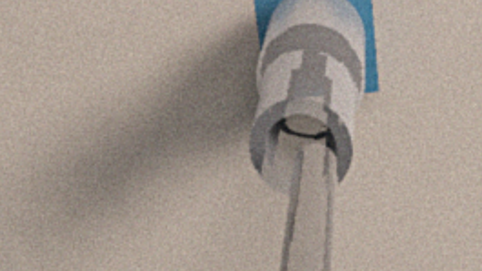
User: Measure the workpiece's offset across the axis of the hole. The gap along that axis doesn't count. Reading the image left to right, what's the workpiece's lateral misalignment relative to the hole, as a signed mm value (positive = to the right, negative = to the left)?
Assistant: +2.7 mm
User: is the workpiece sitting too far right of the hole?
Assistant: yes
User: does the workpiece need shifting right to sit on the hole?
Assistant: no
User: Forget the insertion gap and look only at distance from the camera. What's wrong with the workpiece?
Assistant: Too close to the camera.
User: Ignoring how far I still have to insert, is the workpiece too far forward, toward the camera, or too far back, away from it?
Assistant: It's too far forward.
